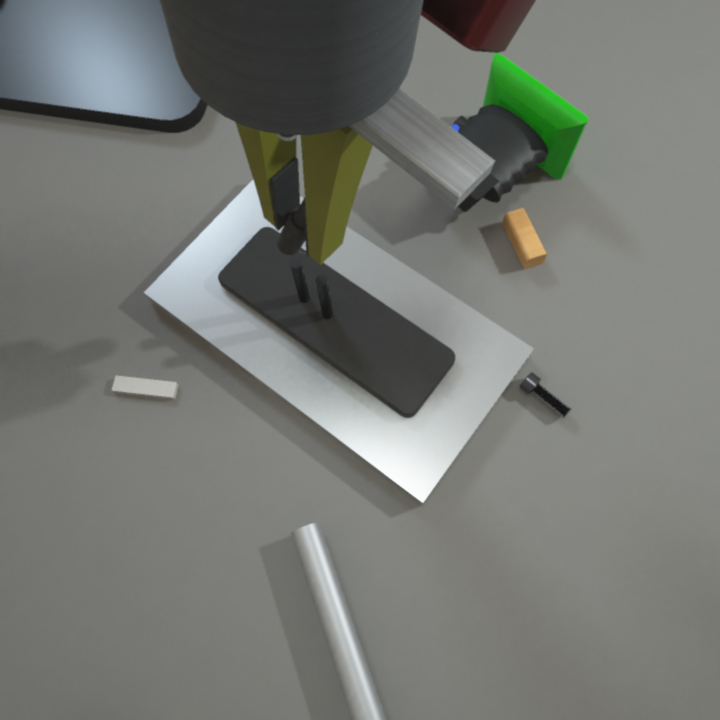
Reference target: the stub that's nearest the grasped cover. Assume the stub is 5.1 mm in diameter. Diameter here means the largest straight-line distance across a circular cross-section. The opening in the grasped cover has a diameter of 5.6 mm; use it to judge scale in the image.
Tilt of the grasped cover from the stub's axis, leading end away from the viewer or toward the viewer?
Away

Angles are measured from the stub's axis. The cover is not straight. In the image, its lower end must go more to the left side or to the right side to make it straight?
right

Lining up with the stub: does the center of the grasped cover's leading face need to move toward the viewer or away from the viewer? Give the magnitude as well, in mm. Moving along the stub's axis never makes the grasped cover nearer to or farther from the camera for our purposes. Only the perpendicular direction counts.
2.8 mm toward
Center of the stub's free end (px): [295, 262]
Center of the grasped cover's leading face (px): [288, 243]
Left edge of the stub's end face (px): [289, 263]
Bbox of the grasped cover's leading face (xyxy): [276, 232, 300, 255]
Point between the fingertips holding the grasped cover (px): [303, 232]
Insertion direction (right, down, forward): [0.03, 0.35, 0.94]
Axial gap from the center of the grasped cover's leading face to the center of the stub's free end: 11.0 mm
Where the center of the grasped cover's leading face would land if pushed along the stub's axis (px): [291, 257]
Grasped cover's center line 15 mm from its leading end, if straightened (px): [283, 223]
